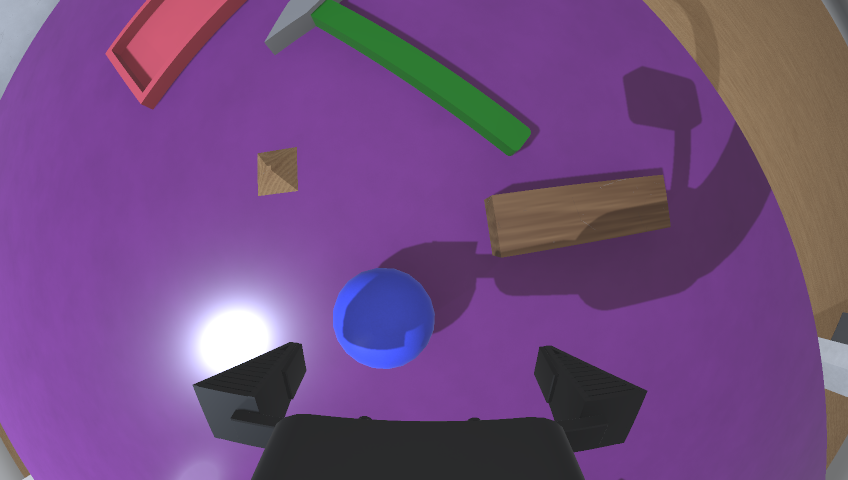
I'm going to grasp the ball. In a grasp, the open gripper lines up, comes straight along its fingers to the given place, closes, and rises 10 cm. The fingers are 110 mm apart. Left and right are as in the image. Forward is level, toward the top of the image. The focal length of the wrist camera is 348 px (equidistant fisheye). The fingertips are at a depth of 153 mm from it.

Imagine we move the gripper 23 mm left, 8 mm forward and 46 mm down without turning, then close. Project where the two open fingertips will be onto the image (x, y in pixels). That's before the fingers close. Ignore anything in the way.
[291, 317] and [474, 323]

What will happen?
It's held firmly, and lifts cleanly.

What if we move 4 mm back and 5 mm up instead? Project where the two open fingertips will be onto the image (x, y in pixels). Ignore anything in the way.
[301, 369] and [538, 372]

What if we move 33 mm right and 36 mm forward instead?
[370, 284] and [602, 284]

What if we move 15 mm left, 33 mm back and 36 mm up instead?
[254, 450] and [519, 463]

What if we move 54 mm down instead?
[332, 328] and [509, 330]
